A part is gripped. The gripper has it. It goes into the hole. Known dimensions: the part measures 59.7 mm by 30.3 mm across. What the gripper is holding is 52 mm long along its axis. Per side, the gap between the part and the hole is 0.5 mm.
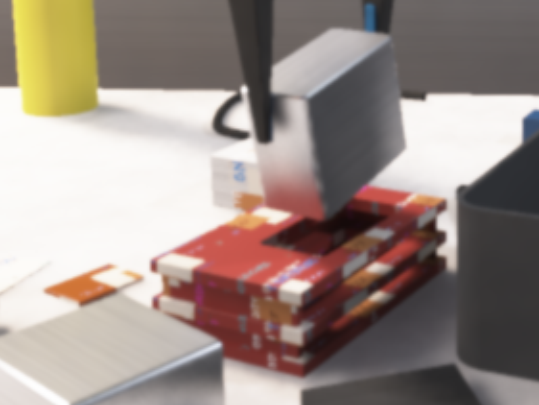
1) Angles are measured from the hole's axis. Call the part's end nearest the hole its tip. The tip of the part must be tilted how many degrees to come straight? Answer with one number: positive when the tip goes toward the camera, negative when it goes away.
+10.7°
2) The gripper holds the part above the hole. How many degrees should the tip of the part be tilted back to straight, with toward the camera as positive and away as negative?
+10.7°
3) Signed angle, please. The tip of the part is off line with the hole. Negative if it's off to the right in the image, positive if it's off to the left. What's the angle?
-7.3°
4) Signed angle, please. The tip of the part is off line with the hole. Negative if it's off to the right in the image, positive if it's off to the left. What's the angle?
-7.3°
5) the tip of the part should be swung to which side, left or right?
left
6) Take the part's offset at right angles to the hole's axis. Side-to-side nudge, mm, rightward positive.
-2.4 mm
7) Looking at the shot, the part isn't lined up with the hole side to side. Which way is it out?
Right
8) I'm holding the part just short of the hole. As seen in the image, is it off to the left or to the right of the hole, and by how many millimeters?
To the right, 2.4 mm
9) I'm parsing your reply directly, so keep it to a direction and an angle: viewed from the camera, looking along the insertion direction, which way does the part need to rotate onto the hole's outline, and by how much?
counterclockwise 2.4°
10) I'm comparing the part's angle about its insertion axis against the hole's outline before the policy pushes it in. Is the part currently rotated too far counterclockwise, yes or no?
No.
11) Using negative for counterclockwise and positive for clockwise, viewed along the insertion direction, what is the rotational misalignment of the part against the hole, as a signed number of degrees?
+2.4°
